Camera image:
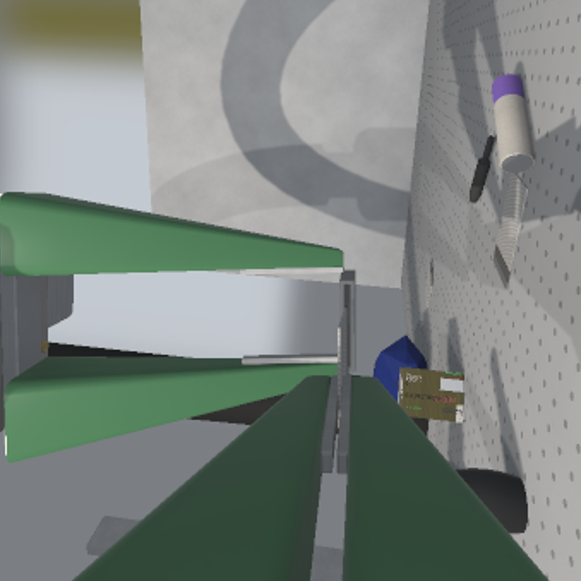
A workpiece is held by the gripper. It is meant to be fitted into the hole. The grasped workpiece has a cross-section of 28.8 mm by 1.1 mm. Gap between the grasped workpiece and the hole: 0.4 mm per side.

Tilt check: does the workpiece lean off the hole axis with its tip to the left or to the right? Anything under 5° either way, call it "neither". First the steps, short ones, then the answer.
Tip at (347, 345)
50 mm back along its center line: (339, 385)
If it were straight, that would be at (342, 407)
The difference has a component of 4.6 px to the left
At about 4.04 px/mm, that's 4.6 / 4.04 = 1.1 mm
Its rear end leans asin(1.1 / 50) = 1° that way, so its tip points to the right
Answer: neither
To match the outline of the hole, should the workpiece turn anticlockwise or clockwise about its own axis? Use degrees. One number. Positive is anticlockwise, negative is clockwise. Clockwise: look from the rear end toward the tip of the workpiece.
0
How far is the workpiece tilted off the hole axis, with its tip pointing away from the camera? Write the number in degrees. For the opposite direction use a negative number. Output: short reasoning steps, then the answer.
Tip at (347, 345)
50 mm back along its center line: (339, 385)
If it were straight, that would be at (342, 407)
The difference has a component of 21.7 px nearer to the camera
At about 3.96 px/mm, that's 21.7 / 3.96 = 5.5 mm
Its rear end leans asin(5.5 / 50) = 6° that way, so its tip points further from the camera
Answer: +6
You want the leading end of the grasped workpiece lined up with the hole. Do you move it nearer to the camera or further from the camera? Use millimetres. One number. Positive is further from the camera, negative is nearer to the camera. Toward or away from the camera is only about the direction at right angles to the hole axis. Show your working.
Tip at (347, 345), hole at (347, 325)
Gap along the axis ≈ 5.8 mm
Pushed straight in, it lands at (347, 340)
Its miss has a component of 14.8 px further from the camera
Scale that way ≈ 2.74 px/mm
Offset = 14.8 / 2.74 = 5.4 mm
Answer: -5.4
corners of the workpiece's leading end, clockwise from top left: (345, 304), (348, 304), (349, 387), (345, 387)
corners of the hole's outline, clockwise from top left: (344, 284), (350, 284), (350, 366), (345, 366)
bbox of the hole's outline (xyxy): [344, 284, 350, 366]
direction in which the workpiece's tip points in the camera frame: [0.10, 0.08, 0.99]
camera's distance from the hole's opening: 18.3 cm
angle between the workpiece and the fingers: 6°
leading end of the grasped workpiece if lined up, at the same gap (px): (347, 330)
